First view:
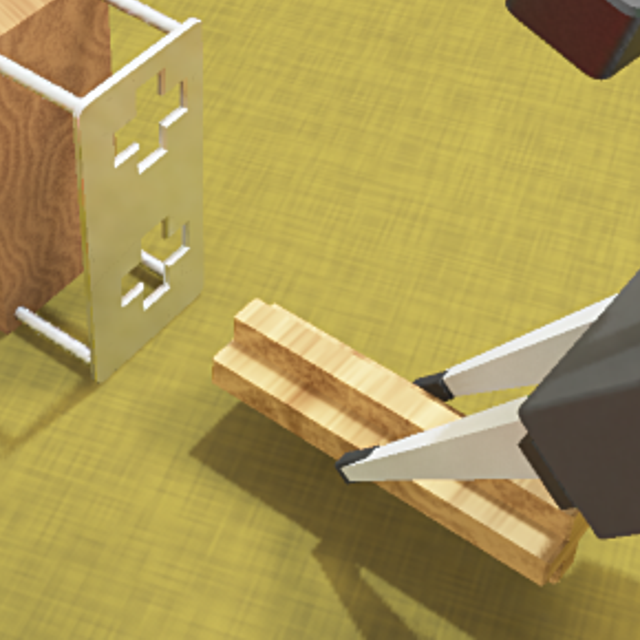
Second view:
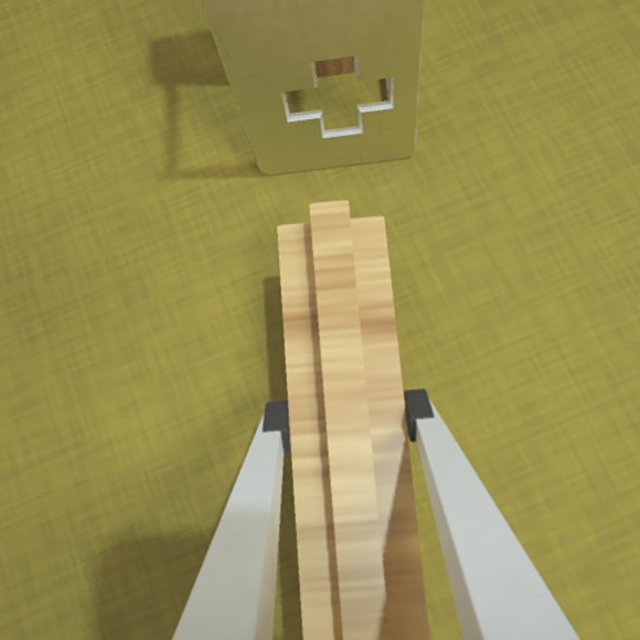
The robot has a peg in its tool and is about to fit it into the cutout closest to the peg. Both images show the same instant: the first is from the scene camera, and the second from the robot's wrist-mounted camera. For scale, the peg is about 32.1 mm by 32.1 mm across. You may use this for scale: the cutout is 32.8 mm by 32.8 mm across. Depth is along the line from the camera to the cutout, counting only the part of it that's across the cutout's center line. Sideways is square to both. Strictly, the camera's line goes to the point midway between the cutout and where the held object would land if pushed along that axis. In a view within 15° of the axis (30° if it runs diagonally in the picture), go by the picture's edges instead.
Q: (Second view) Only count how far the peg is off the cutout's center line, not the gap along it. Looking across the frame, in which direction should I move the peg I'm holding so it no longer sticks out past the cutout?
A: To the right.

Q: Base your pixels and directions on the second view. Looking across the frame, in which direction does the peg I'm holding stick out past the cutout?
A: To the left.

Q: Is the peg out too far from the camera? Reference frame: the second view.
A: Yes

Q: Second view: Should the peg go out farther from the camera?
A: No

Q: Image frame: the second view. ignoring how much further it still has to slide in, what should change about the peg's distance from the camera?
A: make it closer

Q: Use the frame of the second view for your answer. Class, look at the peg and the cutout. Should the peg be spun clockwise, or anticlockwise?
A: anticlockwise
